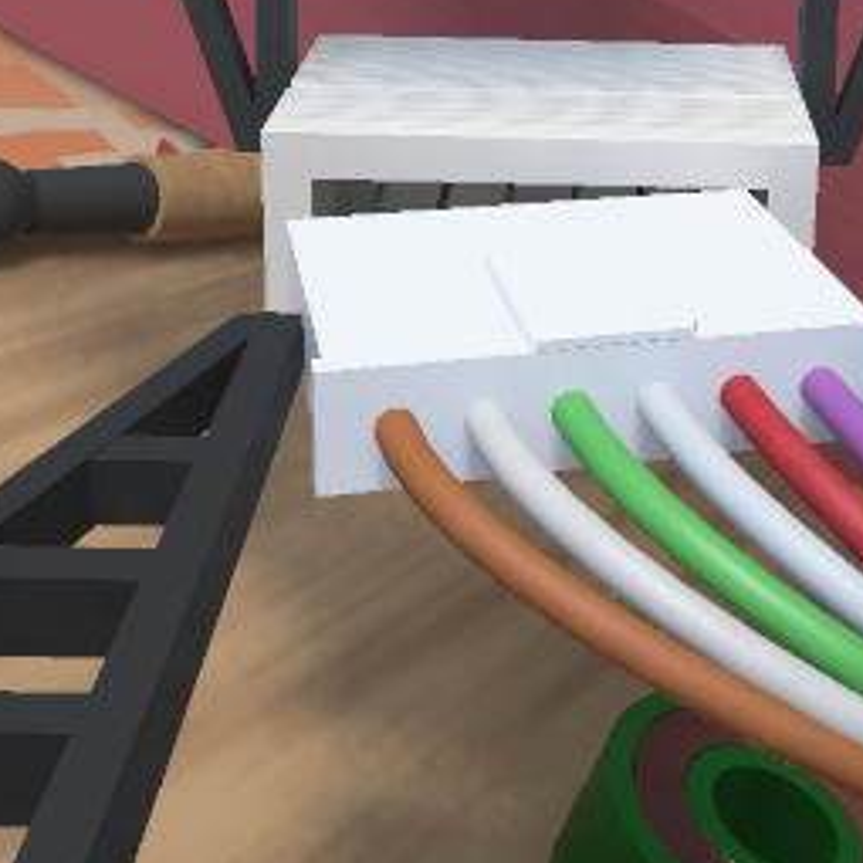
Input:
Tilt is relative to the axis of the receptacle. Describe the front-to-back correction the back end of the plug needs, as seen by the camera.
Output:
Leaning away from the camera
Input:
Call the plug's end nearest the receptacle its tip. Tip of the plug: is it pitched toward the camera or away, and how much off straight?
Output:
Away, 2°
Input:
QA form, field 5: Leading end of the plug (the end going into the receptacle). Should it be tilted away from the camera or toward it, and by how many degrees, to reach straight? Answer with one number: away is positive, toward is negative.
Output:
-2°
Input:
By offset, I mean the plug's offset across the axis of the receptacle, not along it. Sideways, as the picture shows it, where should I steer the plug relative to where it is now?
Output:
Further right
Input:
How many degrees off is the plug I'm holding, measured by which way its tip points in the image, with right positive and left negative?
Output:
-15°
